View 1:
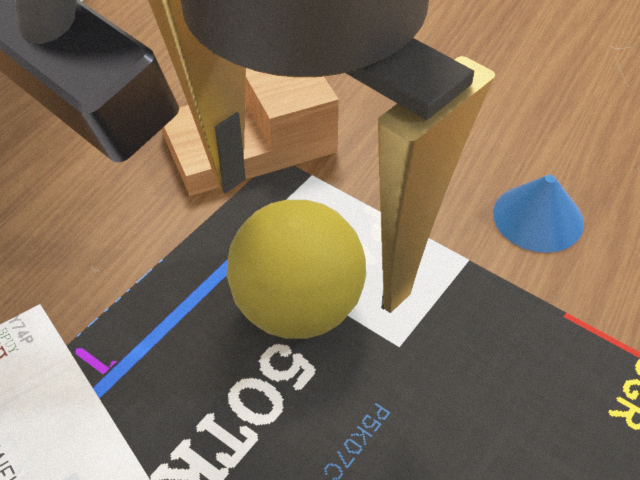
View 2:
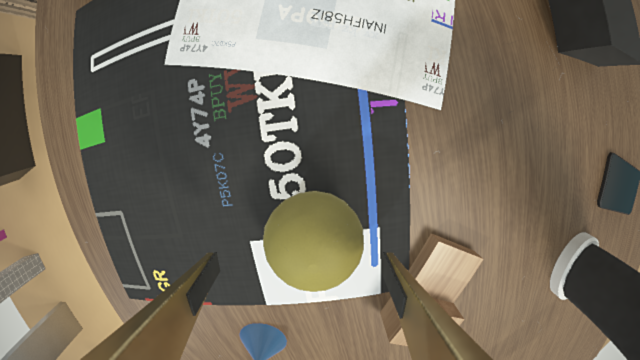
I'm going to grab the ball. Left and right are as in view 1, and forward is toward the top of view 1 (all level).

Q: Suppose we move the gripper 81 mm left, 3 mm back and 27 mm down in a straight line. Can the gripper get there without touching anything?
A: Yes.
